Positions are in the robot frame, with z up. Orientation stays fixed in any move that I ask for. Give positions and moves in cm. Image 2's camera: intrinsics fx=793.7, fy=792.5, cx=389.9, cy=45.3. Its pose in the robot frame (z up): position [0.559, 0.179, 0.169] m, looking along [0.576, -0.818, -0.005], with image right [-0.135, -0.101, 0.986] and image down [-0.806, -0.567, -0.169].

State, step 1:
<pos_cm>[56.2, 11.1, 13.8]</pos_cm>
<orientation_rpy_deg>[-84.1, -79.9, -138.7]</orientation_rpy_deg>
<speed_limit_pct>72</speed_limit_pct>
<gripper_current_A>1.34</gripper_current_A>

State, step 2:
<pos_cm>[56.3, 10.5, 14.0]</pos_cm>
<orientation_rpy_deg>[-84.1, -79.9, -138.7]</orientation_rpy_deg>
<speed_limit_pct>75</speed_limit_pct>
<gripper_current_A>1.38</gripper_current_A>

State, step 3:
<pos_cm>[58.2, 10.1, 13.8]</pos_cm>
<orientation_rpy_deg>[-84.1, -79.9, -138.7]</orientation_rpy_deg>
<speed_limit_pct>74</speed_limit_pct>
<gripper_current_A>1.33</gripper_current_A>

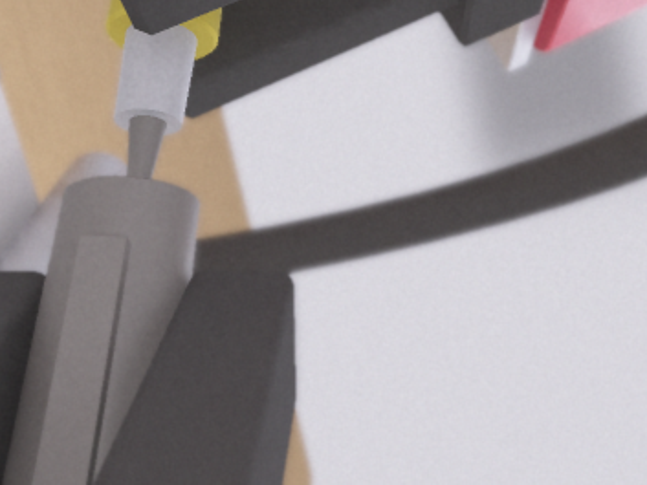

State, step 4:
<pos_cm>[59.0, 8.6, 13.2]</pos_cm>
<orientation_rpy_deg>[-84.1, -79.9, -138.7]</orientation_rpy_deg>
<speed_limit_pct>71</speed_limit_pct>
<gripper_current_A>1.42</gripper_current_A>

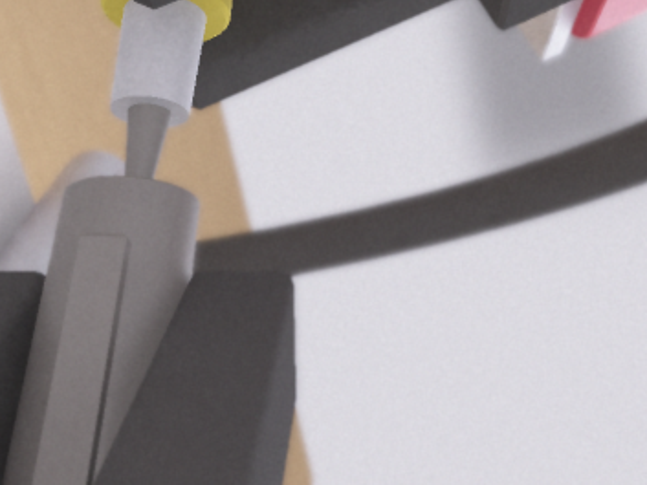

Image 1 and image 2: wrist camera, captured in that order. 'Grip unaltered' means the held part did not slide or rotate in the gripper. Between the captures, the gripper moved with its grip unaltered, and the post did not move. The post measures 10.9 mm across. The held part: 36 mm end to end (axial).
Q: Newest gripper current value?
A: 1.42 A
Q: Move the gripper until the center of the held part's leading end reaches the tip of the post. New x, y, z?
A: [59.2, 8.6, 13.2]
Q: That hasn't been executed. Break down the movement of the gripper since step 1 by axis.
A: [2.8, -2.5, -0.6]
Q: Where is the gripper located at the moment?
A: [59.0, 8.6, 13.2]
